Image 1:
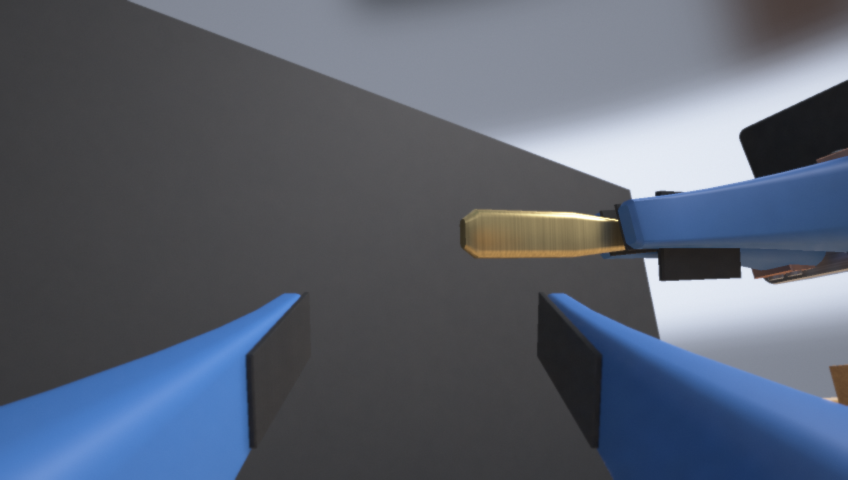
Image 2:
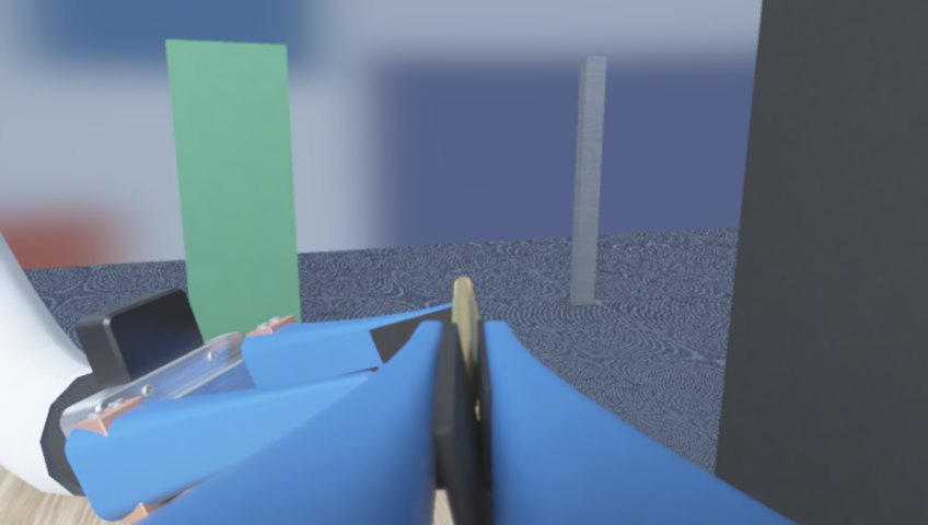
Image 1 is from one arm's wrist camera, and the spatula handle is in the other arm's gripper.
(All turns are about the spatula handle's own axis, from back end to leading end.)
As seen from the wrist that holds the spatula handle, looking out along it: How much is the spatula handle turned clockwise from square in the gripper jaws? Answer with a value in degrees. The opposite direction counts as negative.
-12

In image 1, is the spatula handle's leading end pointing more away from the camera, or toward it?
Toward
